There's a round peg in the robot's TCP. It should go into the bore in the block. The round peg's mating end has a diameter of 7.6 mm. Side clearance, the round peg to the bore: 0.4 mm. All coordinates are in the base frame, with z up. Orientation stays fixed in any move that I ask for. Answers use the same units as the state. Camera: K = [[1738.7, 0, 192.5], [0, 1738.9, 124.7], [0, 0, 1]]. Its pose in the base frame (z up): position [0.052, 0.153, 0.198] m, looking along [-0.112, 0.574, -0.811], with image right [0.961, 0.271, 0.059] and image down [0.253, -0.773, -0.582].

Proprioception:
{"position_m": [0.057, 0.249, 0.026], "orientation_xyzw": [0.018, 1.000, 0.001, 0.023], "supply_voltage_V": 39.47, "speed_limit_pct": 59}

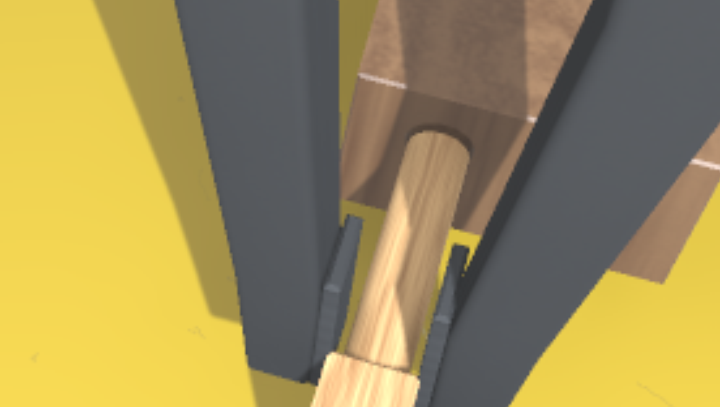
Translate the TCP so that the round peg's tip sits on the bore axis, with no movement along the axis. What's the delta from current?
[0.000, 0.000, 0.000]
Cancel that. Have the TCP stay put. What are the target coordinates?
[0.057, 0.249, 0.026]
